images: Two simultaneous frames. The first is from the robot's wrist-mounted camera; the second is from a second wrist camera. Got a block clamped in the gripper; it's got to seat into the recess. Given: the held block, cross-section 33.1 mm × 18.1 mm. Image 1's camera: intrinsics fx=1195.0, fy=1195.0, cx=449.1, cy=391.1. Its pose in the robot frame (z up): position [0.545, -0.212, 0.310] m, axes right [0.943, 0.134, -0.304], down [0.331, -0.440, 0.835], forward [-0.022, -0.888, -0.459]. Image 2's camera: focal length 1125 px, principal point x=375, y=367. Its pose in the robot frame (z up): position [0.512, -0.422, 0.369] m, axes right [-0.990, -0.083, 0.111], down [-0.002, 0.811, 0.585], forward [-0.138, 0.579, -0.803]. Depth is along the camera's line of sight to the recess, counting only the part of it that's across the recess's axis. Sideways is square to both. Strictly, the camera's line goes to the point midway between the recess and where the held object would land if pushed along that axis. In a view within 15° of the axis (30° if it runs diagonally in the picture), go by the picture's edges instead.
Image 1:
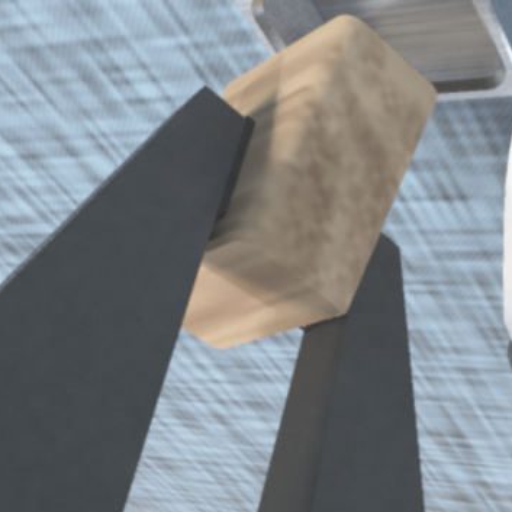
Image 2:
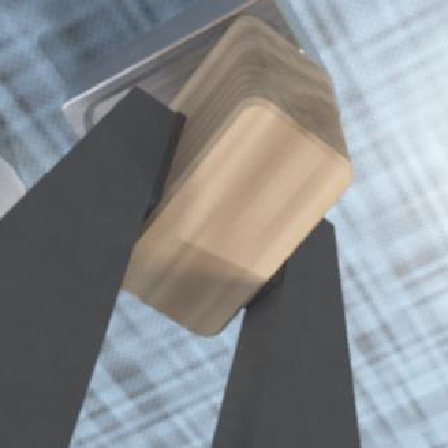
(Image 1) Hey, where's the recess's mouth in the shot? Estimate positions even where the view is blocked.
x=376, y=41
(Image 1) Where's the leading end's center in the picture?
x=329, y=89
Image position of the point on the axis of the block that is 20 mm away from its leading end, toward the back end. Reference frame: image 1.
x=277, y=198
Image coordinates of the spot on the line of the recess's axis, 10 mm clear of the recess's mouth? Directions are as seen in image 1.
x=353, y=91
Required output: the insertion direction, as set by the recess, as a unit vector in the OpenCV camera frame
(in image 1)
[0.30, -0.83, 0.46]
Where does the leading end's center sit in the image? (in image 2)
x=227, y=124
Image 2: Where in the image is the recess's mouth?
x=203, y=115
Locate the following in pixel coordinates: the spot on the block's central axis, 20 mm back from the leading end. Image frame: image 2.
x=228, y=175
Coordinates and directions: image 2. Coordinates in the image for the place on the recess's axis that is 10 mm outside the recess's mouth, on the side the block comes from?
x=202, y=140
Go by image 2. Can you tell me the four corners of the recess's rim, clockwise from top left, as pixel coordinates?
x=83, y=115, x=264, y=16, x=320, y=115, x=148, y=205
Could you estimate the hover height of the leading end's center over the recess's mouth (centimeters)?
0.90
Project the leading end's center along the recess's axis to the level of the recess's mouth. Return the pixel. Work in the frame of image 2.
x=226, y=102
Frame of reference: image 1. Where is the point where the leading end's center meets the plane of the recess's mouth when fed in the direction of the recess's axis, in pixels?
x=350, y=45
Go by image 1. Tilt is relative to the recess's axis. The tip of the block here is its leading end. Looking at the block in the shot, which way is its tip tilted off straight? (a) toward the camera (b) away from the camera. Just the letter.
a
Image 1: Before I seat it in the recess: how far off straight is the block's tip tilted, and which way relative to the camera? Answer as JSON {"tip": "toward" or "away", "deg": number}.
{"tip": "toward", "deg": 3}
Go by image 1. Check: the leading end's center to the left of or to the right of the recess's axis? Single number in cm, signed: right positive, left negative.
-0.31
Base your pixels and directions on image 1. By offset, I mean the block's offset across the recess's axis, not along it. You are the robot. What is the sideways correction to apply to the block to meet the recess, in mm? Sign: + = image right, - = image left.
+3.1 mm
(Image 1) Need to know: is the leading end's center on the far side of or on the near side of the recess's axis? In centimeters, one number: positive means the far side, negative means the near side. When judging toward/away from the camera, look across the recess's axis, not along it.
0.33
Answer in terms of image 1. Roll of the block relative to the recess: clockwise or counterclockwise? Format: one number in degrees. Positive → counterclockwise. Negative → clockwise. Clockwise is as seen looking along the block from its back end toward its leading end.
22
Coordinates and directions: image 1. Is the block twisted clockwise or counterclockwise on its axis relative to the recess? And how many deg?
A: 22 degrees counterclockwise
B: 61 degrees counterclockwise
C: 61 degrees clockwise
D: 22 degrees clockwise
A
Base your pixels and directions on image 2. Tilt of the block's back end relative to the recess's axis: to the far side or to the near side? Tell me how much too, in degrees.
3 degrees to the near side
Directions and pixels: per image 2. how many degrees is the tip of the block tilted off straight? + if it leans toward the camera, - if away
-3°
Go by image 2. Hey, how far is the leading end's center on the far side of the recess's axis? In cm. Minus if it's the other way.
-0.25
